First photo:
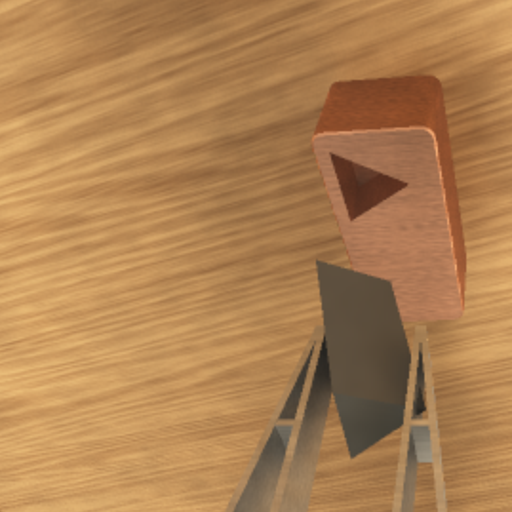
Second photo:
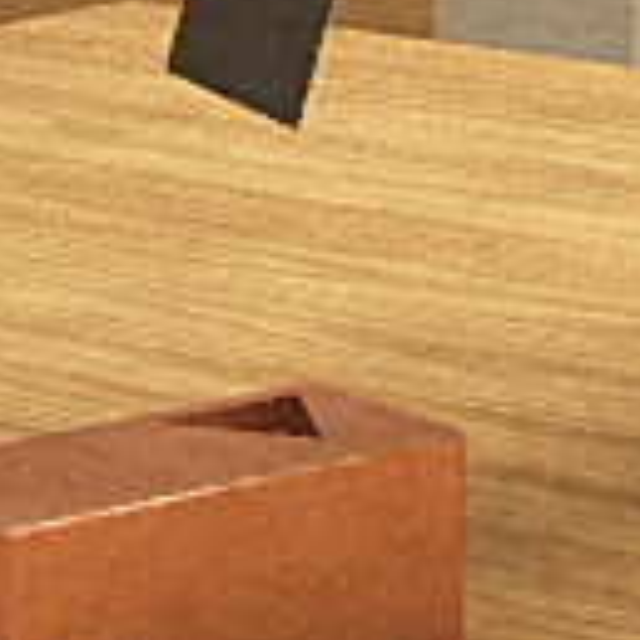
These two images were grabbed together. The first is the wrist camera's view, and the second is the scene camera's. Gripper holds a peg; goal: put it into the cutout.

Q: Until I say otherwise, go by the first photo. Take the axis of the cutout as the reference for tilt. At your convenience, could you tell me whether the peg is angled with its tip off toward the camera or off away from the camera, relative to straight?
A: Away
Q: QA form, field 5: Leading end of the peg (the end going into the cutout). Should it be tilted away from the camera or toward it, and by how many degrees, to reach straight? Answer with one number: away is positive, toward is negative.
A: -13°
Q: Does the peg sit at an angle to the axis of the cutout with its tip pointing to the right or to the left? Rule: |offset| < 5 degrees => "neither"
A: left
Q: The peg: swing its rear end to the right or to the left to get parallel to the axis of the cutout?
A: left
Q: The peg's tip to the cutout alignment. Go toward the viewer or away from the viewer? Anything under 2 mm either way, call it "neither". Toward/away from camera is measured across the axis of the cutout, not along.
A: neither
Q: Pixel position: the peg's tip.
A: (346, 288)
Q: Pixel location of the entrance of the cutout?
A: (363, 187)
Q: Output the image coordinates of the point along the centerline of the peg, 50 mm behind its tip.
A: (369, 412)
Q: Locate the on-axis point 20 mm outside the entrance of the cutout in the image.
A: (354, 225)
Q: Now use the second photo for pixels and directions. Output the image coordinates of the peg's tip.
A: (251, 93)
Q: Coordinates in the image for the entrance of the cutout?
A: (258, 417)
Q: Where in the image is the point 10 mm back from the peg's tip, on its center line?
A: (269, 26)
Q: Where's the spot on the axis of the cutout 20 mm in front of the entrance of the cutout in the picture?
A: (255, 281)
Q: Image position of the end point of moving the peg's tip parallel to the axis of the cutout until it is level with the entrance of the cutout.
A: (258, 421)
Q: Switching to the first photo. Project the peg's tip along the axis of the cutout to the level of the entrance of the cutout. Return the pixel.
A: (368, 189)
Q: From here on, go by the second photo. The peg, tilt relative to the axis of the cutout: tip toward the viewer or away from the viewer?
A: away
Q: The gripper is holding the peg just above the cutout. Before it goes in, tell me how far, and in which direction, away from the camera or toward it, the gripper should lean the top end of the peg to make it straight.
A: 9 degrees, away from the camera
